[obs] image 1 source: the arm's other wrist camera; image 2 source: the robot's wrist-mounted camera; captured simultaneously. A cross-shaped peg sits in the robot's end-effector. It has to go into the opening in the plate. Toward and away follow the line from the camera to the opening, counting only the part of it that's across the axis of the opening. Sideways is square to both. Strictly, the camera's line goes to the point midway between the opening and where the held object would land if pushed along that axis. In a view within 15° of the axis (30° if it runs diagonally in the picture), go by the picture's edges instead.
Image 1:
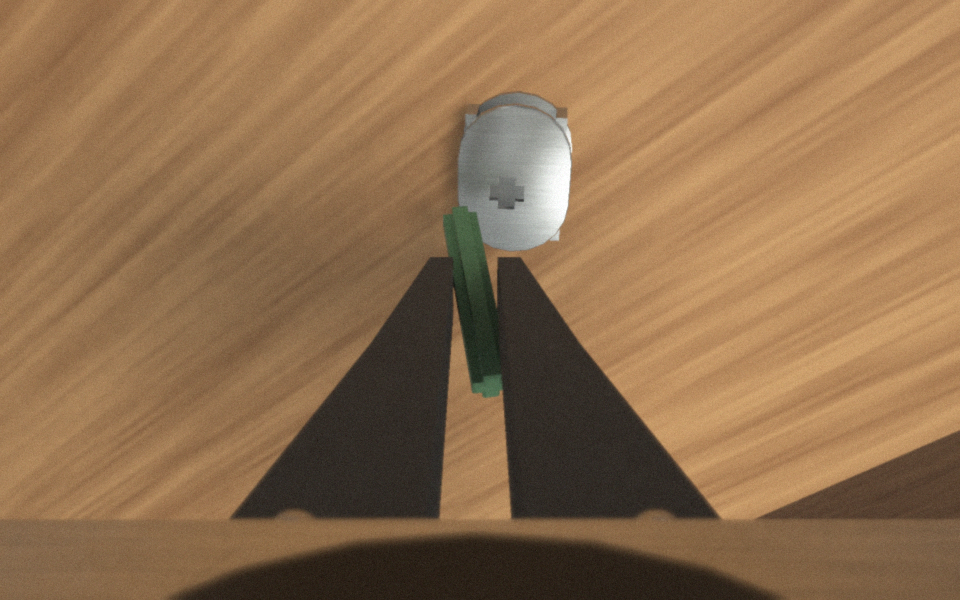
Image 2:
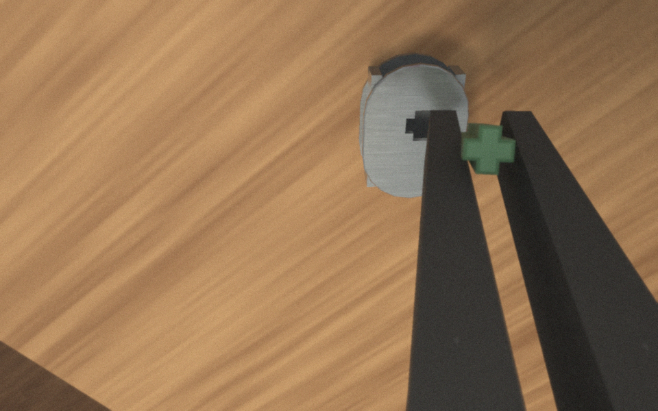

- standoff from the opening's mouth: 13.7 mm
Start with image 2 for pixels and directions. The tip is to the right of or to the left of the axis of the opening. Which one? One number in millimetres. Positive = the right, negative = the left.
10.6
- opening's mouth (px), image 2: (421, 125)
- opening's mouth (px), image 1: (506, 193)
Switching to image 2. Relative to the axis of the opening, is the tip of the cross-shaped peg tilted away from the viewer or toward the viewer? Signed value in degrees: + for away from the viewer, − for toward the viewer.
26
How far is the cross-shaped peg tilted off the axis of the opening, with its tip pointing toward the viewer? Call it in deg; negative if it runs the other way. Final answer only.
-26
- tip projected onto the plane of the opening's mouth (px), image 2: (461, 120)
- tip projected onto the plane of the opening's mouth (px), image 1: (464, 195)
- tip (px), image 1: (459, 216)
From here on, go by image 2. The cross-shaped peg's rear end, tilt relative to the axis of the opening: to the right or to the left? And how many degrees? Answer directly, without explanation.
left, 1°
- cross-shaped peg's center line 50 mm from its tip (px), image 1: (489, 375)
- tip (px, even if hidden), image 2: (474, 139)
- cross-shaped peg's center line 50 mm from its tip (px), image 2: (487, 149)
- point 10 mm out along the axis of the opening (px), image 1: (504, 208)
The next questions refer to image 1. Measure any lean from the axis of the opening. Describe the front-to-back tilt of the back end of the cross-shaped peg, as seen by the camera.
Leaning away from the camera
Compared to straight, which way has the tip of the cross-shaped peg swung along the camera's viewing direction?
Toward the camera
